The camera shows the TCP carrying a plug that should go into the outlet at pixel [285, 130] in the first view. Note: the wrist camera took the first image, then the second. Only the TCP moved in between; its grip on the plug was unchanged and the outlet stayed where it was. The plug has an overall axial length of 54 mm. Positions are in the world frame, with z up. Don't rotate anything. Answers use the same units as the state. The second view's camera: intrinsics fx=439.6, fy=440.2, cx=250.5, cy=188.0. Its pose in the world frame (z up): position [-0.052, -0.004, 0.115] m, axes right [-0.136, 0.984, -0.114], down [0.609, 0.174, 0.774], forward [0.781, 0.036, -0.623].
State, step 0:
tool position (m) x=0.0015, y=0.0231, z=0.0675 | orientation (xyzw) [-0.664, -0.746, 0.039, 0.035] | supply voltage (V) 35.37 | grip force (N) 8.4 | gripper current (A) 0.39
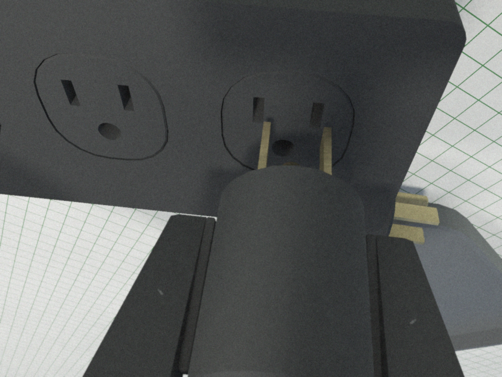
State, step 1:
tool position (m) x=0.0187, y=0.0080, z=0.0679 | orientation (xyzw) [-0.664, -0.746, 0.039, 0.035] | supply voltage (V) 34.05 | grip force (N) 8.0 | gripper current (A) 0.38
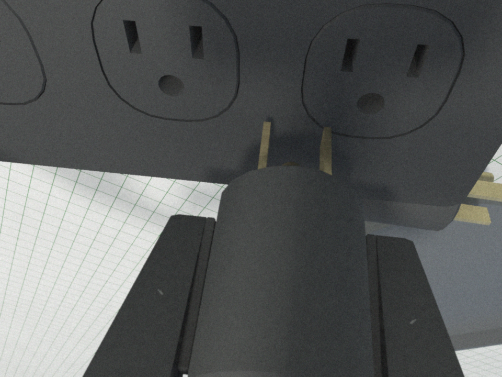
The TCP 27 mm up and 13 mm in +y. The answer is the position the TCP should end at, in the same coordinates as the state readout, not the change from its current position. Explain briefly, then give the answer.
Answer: Now at x=0.0187, y=0.0080, z=0.0679
Move by x=0.0000, y=0.0130, z=0.0270
x: 0.0187 + 0.0000 = 0.0187
y: 0.0080 + 0.0130 = 0.0210
z: 0.0679 + 0.0270 = 0.0949
Final answer: x=0.0187, y=0.0210, z=0.0949
